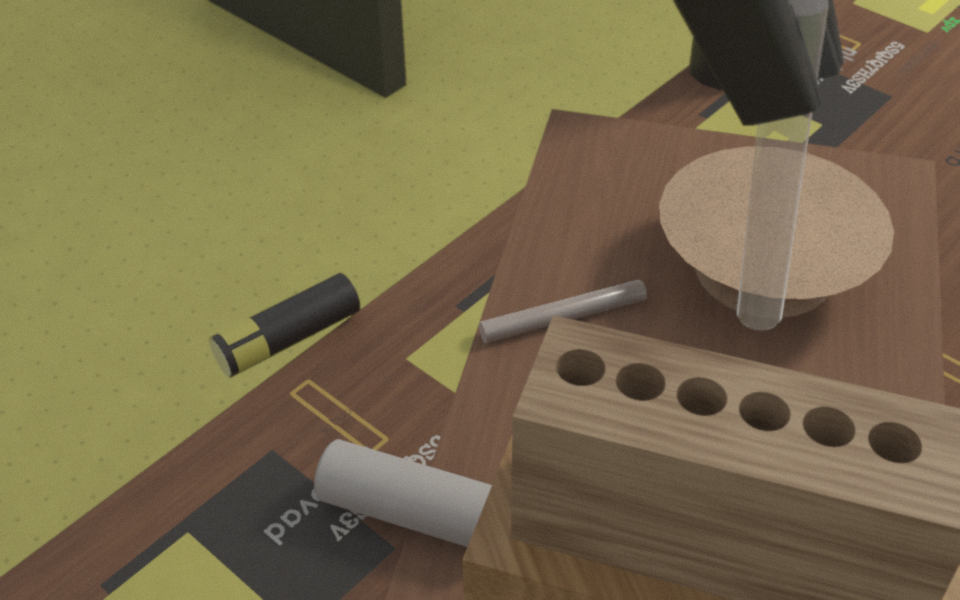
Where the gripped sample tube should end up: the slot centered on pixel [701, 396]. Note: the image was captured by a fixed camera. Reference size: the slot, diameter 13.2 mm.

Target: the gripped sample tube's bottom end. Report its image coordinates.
(759, 316)
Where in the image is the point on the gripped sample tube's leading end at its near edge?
(756, 329)
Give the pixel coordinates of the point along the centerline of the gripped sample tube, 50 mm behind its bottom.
(781, 143)
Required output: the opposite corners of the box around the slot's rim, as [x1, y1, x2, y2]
[676, 377, 727, 415]
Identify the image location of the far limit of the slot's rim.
(705, 377)
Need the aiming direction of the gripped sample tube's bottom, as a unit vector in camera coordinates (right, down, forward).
[0.07, 0.73, 0.68]
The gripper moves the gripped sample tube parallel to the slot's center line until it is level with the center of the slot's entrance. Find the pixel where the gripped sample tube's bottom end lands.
(737, 411)
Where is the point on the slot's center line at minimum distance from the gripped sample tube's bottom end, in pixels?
(719, 301)
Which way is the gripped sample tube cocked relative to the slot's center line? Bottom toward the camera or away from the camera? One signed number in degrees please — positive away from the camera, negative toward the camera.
-1
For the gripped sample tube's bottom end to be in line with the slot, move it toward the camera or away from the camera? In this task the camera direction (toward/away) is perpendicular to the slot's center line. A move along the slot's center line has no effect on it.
away
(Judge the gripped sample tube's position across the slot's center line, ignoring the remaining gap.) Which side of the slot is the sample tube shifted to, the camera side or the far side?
The camera side, 2.4 mm.
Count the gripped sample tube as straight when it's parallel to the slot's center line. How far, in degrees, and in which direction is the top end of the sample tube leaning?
4° to the left
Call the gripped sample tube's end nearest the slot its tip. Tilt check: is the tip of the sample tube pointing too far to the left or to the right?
right
